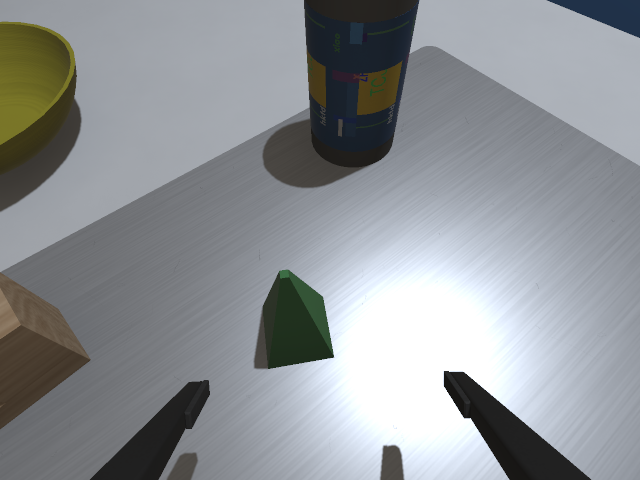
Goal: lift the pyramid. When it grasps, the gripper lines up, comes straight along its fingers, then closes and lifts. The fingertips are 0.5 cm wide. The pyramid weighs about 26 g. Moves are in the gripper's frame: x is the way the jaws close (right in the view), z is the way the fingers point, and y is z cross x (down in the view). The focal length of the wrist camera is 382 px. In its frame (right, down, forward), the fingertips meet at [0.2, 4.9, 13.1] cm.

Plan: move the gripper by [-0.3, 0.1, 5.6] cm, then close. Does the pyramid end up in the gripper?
Yes

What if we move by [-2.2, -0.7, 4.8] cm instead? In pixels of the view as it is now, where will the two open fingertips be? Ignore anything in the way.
[191, 321] and [363, 315]

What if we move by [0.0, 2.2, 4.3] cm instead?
[239, 382] and [412, 376]
